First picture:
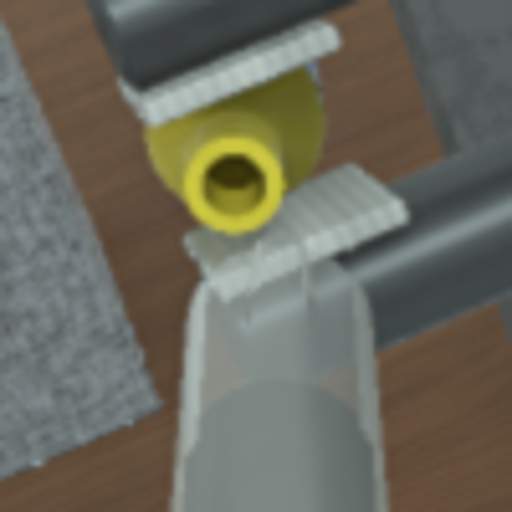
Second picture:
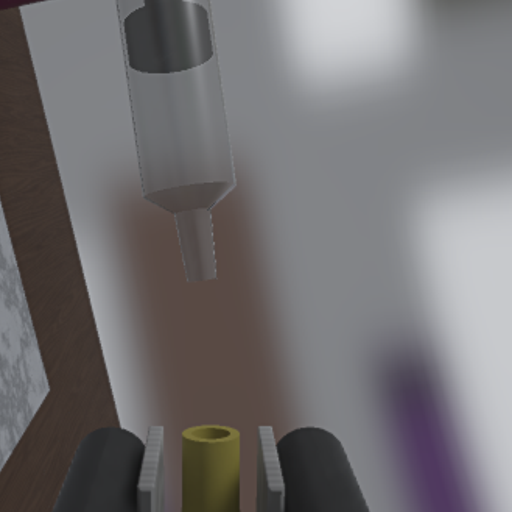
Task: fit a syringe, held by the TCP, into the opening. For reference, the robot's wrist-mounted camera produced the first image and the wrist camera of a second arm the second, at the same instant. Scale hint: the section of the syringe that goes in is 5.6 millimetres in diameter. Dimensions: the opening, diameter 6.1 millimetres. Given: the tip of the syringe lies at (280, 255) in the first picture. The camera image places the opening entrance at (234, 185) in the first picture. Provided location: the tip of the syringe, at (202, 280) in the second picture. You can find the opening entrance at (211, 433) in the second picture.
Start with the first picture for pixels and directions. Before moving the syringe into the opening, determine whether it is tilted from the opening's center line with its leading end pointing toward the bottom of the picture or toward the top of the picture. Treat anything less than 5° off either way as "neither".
Up

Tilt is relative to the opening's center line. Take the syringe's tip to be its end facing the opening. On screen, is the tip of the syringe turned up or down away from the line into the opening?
up

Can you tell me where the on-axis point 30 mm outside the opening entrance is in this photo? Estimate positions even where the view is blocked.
(232, 274)

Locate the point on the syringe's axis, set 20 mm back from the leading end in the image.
(279, 368)

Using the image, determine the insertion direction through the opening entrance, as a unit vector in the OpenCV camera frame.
[0.00, -0.27, 0.96]

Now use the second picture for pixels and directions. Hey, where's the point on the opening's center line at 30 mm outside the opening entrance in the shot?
(211, 242)

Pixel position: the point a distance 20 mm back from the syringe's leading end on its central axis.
(183, 148)

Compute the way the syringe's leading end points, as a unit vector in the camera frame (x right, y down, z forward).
[0.14, 0.99, -0.02]

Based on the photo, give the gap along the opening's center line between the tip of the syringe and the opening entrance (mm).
24.4

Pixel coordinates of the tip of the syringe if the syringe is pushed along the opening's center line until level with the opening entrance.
(201, 440)

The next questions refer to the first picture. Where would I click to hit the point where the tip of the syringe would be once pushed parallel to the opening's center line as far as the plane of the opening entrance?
(275, 185)

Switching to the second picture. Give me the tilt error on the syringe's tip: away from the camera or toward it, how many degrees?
Toward the camera, 4°

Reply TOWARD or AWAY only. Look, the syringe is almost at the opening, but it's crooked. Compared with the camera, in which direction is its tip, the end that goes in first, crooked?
TOWARD
